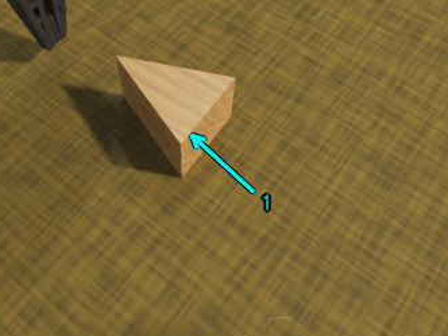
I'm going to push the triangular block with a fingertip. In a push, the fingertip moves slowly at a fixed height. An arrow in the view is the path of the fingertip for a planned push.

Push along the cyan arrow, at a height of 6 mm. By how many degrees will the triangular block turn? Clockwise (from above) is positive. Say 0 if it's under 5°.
0
